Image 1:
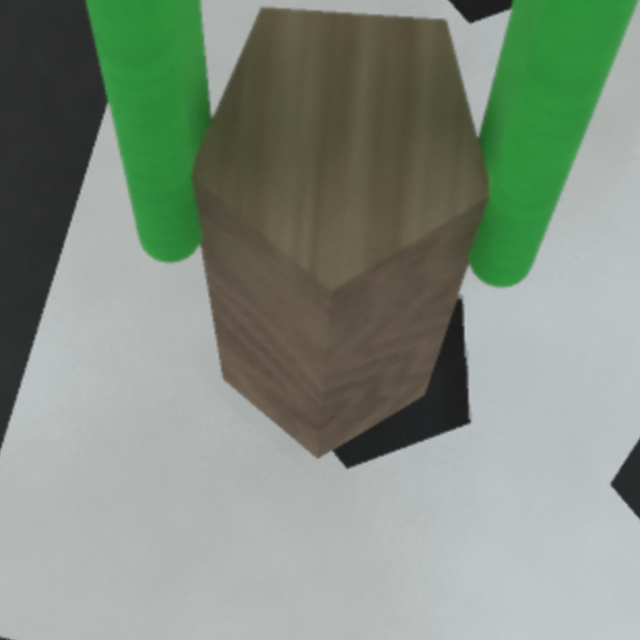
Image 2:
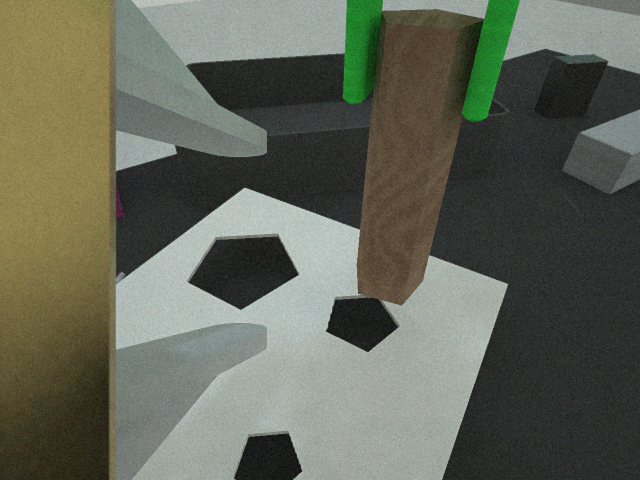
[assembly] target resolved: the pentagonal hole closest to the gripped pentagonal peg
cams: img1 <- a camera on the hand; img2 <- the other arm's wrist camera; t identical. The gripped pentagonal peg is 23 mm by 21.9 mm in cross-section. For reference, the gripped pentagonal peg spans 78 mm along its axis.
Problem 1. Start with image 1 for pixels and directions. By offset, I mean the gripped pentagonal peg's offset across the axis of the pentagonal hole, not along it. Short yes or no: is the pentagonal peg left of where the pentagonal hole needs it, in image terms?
Yes
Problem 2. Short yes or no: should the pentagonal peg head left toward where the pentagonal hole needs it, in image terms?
No
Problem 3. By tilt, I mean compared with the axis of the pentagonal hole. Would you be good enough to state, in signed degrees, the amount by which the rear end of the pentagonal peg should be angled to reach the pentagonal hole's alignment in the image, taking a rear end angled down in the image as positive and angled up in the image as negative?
-3°
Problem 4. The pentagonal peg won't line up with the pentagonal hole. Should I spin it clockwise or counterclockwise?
Spin it 11° clockwise.
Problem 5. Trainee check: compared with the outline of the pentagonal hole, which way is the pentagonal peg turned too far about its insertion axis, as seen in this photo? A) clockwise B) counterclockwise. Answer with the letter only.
B
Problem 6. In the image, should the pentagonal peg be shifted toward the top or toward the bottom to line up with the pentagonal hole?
Toward the top
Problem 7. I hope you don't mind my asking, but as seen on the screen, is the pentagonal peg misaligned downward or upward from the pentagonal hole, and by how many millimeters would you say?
Downward, 4 mm
